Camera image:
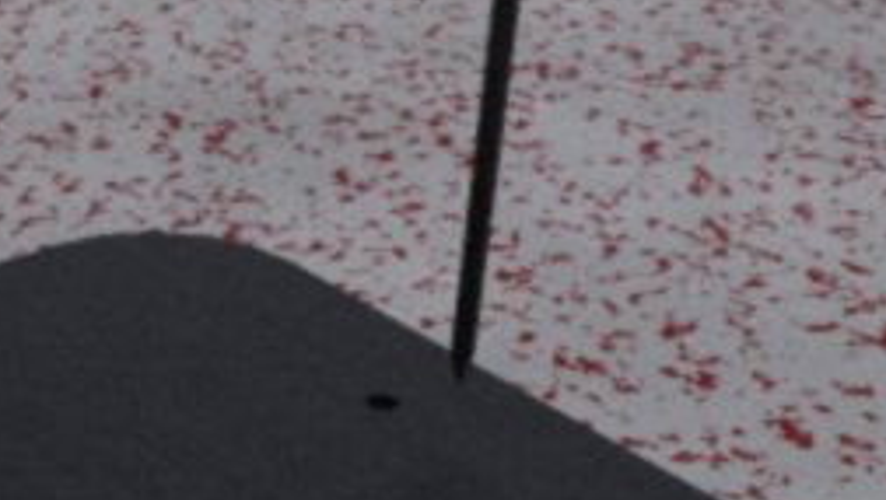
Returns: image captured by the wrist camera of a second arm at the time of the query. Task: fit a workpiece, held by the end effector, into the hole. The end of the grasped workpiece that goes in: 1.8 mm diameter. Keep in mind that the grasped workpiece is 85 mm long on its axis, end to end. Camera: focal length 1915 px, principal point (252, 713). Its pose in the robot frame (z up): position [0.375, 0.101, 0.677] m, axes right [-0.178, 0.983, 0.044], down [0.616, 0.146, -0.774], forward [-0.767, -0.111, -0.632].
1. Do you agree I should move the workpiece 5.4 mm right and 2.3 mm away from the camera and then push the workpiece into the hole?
No. That move goes the wrong way. Shift the workpiece 5.4 mm left and 2.3 mm away from the camera. Then slide it straight in.
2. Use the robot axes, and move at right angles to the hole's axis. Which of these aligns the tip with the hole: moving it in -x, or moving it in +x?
-x
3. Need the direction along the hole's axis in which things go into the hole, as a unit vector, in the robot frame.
[0.00, 0.00, -1.00]
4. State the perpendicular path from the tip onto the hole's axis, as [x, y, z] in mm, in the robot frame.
[-2.0, -5.6, 0.0]
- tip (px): (458, 385)
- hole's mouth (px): (382, 402)
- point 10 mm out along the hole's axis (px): (394, 280)
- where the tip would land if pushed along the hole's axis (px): (453, 425)
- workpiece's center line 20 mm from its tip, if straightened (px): (492, 120)
